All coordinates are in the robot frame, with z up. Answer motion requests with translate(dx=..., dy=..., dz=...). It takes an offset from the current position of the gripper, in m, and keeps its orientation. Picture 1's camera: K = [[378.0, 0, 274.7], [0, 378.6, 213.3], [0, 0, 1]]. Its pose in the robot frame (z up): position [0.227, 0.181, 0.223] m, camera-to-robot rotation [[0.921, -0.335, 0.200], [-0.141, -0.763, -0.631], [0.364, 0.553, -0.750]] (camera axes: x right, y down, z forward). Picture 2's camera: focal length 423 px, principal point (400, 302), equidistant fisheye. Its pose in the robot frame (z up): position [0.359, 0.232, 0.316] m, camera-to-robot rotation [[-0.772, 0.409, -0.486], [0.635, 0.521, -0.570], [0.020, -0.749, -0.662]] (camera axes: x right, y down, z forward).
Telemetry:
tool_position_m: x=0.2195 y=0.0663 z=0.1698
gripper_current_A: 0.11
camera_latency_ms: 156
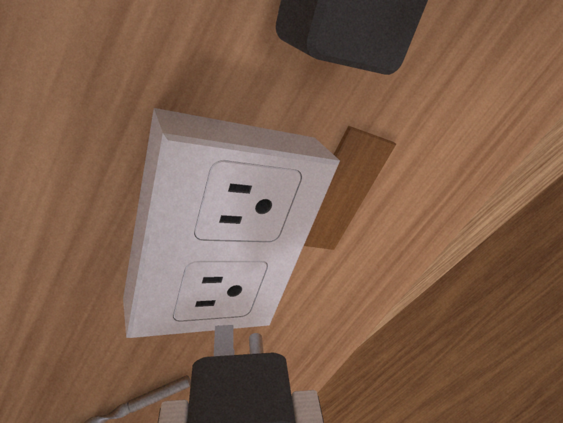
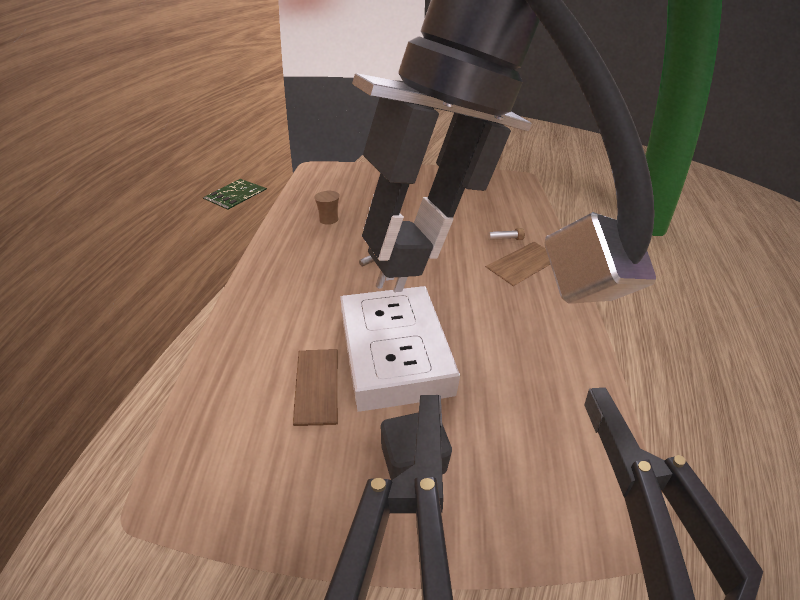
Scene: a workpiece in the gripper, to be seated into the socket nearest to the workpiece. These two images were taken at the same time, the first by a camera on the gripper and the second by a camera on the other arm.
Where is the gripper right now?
x=0.2195 y=0.0663 z=0.1698
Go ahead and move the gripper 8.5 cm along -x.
translate(dx=-0.0850, dy=0.0000, dz=0.0000)
